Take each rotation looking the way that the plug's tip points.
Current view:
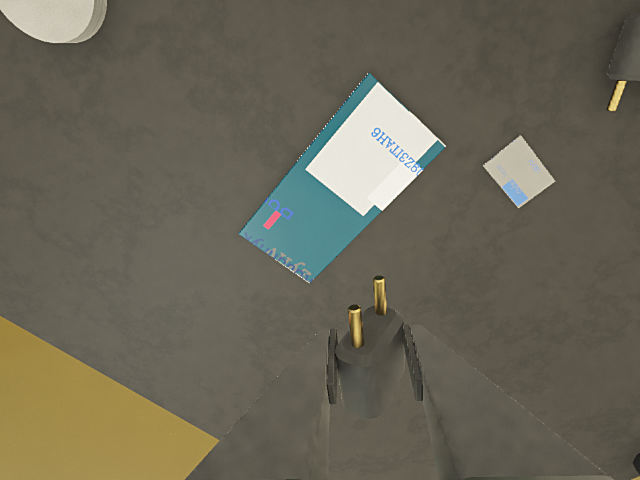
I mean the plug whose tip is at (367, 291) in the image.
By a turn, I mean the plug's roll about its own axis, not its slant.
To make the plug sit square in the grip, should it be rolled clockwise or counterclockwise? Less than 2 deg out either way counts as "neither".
clockwise
